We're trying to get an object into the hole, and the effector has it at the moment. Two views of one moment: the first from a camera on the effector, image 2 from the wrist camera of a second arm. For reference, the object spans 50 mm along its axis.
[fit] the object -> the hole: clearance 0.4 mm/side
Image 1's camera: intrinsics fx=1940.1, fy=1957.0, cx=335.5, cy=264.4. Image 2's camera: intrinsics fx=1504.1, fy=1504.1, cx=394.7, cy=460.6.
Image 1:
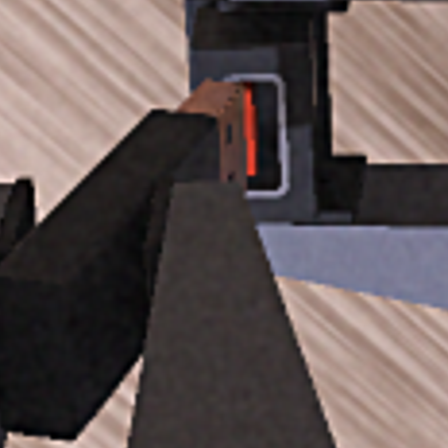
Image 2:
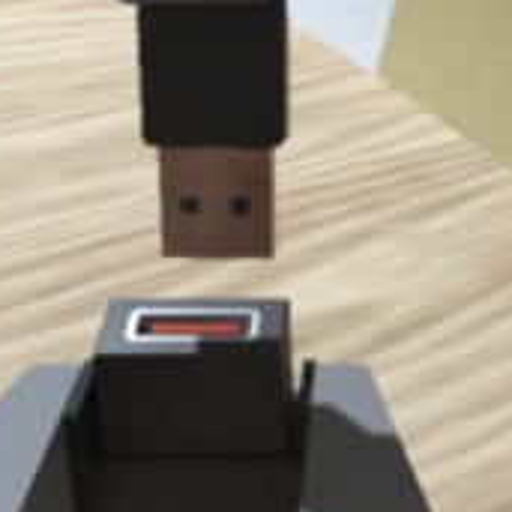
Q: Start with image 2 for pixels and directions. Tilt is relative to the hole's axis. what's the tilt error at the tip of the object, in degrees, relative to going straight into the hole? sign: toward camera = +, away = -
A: +15°
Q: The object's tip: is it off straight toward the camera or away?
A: Toward, by 15°.
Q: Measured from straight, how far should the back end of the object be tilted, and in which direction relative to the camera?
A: 15°, toward the camera
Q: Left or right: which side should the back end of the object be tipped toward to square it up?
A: Left
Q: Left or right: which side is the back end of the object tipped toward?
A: Right
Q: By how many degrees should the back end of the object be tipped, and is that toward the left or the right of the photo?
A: 3°, toward the left.
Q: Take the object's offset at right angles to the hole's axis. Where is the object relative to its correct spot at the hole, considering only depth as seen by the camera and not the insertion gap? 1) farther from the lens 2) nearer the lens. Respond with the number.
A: 1
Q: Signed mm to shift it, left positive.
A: 3.5 mm
